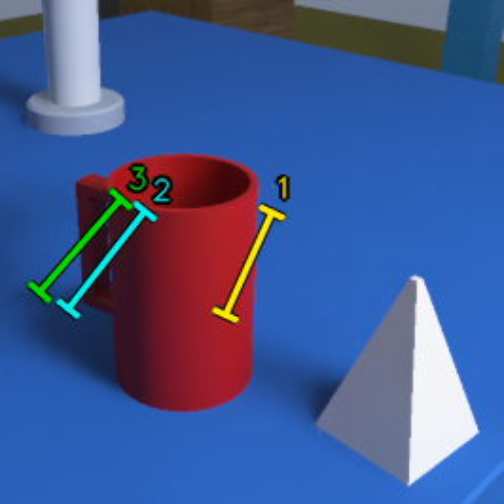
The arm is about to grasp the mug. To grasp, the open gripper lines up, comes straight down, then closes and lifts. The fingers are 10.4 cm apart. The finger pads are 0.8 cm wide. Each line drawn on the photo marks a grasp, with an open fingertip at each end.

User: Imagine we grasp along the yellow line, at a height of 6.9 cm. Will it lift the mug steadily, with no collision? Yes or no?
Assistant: No
